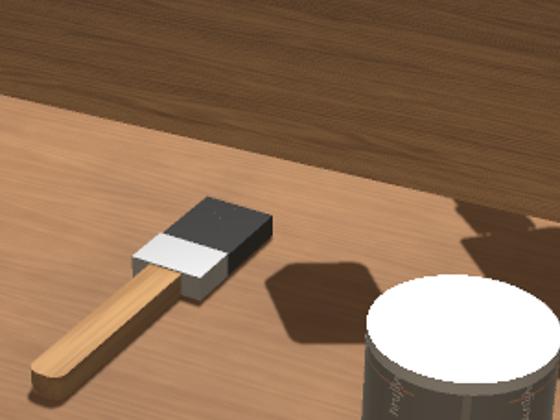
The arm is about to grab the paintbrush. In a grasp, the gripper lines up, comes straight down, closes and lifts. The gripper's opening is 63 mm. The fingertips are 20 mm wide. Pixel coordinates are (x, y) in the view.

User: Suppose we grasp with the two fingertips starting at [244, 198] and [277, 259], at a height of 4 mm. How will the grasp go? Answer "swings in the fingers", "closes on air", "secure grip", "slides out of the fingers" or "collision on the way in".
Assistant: slides out of the fingers
